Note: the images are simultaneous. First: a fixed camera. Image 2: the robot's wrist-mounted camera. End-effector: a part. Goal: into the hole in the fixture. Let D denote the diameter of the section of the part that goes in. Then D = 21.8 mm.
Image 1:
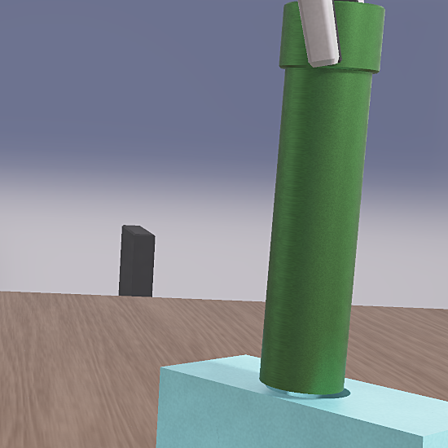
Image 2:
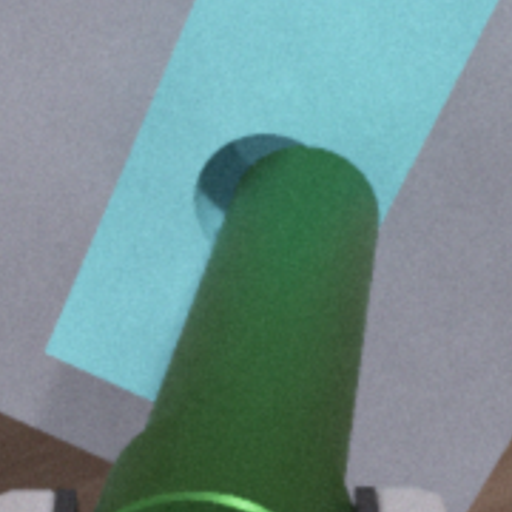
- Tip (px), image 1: x=301, y=383
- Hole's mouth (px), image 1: x=307, y=388
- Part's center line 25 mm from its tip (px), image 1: x=309, y=289
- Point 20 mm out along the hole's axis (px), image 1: x=312, y=314
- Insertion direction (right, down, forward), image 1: [-0.05, 1.00, 0.06]
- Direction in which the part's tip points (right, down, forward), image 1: [-0.06, 0.99, 0.09]
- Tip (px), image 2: x=304, y=216
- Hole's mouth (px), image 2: x=268, y=204
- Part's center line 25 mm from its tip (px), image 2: x=287, y=285
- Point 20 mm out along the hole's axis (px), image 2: x=248, y=260
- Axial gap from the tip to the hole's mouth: 2 mm
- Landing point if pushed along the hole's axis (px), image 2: x=306, y=210
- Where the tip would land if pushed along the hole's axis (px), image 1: x=300, y=392
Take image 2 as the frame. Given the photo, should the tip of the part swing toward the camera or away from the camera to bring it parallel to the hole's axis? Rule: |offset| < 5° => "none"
none
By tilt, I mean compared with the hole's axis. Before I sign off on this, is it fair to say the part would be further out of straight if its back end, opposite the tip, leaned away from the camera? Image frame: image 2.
No
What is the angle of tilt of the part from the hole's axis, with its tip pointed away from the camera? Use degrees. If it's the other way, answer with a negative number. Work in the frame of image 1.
1
